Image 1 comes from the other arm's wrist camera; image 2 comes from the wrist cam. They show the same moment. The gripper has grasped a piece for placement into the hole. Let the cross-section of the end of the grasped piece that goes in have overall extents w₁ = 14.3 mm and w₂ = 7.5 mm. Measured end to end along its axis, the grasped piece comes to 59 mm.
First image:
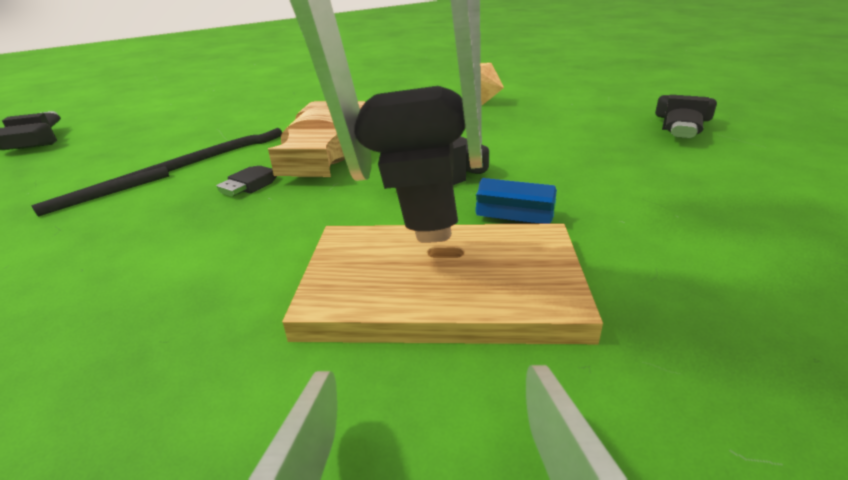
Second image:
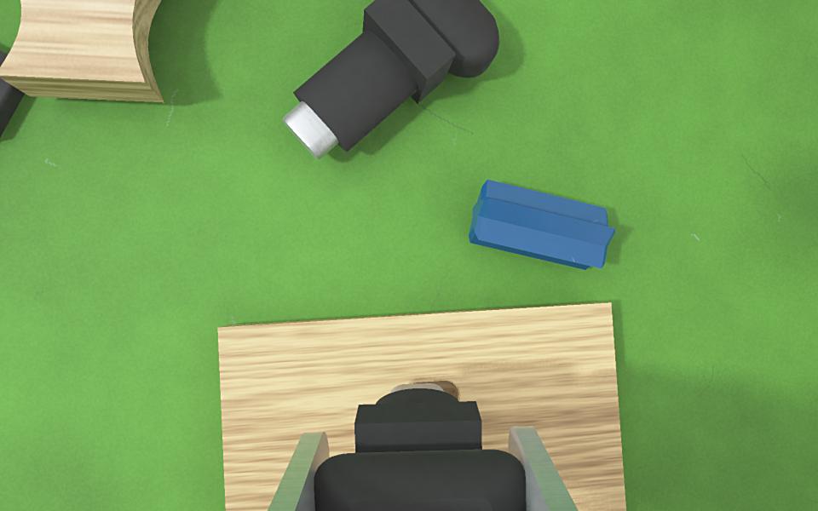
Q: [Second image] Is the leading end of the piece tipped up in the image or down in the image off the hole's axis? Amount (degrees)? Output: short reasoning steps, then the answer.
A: Leading end at (417, 397)
50 mm back along its center line: (420, 497)
If it were straight, that would be at (449, 445)
The difference has a component of 53.1 px down in the image
At about 5.84 px/mm, that's 53.1 / 5.84 = 9.1 mm
Its back end leans asin(9.1 / 50) = 10° that way, so its leading end points up in the image
Answer: Up, 10°
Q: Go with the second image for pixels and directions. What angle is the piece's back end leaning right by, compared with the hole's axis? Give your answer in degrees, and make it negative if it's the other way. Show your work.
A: Leading end at (417, 397)
50 mm back along its center line: (420, 497)
If it were straight, that would be at (449, 445)
The difference has a component of 29.0 px left
At about 5.69 px/mm, that's 29.0 / 5.69 = 5.1 mm
Its back end leans asin(5.1 / 50) = 6° that way, so its leading end points right
Answer: -6
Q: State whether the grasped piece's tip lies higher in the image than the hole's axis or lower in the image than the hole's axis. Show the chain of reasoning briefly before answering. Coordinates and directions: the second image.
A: Leading end at (417, 397), hole at (431, 396)
Gap along the axis ≈ 6.6 mm
Pushed straight in, it lands at (414, 393)
Its miss has a component of 3.8 px up in the image
Scale that way ≈ 3.85 px/mm
Offset = 3.8 / 3.85 = 1.0 mm
Answer: Higher
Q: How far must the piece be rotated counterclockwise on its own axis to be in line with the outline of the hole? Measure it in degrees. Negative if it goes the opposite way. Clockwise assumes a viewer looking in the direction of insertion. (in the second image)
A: 1
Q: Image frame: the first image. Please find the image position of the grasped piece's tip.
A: (434, 236)
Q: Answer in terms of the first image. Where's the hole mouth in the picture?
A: (445, 252)
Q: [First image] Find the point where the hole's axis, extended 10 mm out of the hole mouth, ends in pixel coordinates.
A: (445, 230)
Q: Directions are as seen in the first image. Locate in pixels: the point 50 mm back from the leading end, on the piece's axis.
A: (411, 123)
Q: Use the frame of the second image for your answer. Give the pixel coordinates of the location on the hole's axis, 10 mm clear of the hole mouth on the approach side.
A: (437, 403)
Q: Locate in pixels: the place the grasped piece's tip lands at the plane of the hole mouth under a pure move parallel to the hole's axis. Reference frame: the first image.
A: (434, 250)
